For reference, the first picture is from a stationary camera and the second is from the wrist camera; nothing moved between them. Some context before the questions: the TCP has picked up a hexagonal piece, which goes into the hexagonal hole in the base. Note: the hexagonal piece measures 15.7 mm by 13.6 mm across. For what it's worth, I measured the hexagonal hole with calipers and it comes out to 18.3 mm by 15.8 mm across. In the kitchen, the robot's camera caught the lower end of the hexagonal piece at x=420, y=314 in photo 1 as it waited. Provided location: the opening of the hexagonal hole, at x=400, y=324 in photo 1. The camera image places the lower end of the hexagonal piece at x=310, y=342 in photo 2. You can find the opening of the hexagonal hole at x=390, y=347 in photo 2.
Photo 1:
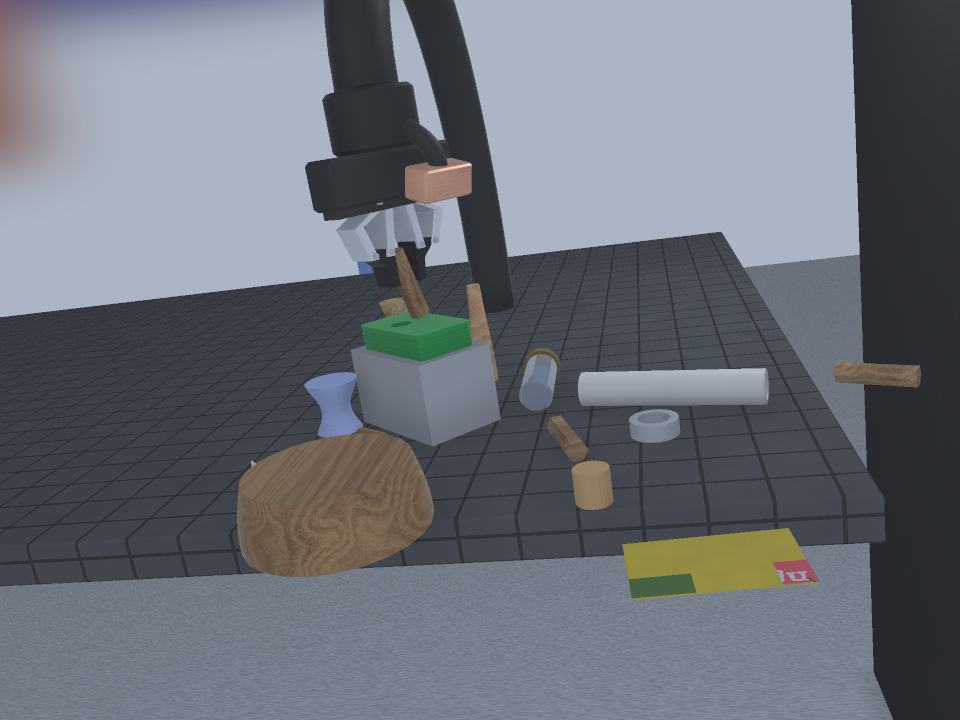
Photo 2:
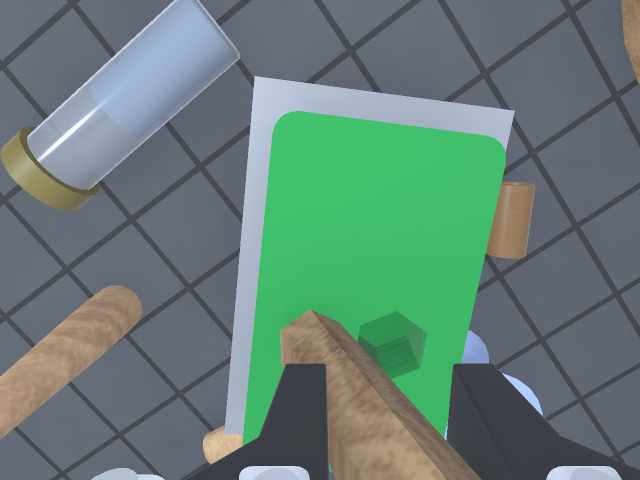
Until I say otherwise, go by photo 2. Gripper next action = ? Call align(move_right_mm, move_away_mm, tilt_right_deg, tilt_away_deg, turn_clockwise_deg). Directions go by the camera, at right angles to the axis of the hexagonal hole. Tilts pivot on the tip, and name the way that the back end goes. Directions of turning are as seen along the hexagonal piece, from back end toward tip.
align(18.0, 5.9, -18, -2, 7)
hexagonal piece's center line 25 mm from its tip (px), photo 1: x=408, y=286
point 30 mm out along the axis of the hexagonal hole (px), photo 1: x=394, y=286
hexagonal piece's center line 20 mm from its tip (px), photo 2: x=341, y=389
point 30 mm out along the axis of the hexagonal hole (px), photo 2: x=419, y=432
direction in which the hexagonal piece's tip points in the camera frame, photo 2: [-0.31, -0.21, 0.93]
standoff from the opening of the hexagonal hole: 4 mm
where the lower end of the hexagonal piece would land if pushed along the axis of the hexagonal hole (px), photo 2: x=310, y=335
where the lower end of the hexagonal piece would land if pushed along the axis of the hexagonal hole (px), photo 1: x=421, y=318
